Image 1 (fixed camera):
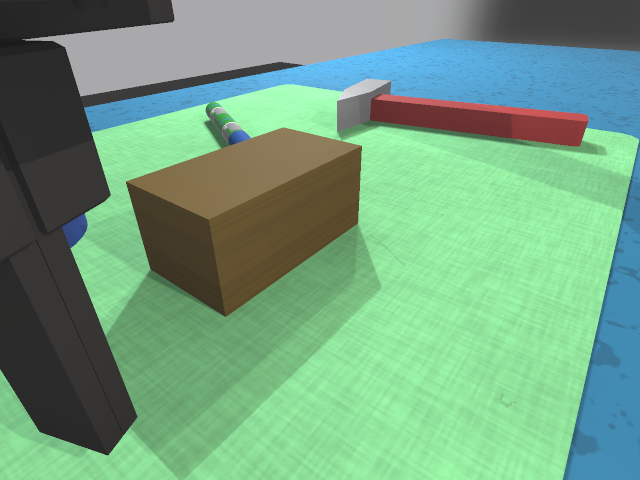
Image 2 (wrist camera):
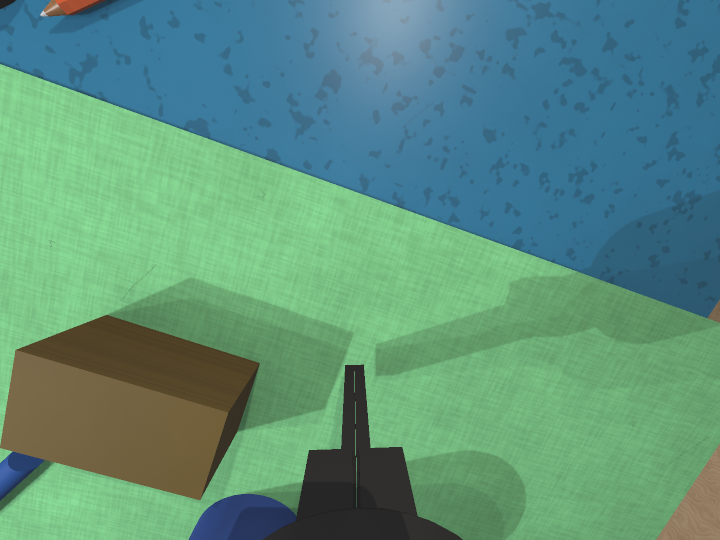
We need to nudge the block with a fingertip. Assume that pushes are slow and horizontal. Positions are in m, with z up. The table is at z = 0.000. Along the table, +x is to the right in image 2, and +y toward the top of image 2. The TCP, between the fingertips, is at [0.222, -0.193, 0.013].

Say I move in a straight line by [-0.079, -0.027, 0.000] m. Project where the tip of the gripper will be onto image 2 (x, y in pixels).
[219, 426]

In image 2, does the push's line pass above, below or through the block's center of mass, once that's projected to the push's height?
Below it

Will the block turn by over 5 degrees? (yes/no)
yes
